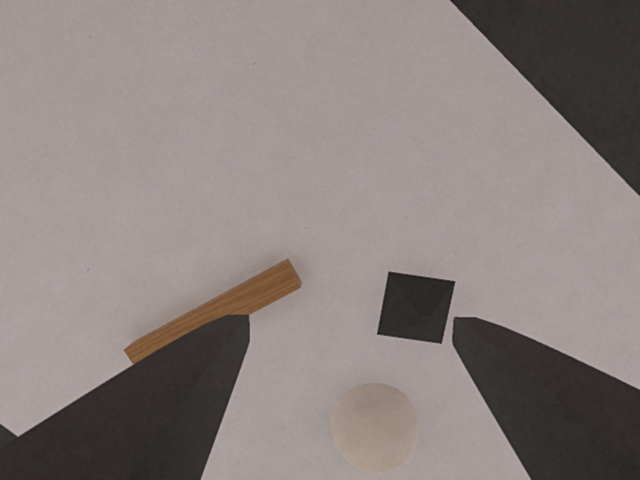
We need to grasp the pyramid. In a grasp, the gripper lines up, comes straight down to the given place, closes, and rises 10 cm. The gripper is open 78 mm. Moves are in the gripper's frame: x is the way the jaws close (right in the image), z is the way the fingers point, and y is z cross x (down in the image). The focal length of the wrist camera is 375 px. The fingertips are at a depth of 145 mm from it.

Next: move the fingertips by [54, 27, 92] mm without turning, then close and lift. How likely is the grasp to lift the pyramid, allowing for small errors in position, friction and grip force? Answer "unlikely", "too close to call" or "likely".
unlikely

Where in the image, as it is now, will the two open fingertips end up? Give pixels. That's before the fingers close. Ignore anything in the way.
[364, 309] and [487, 310]
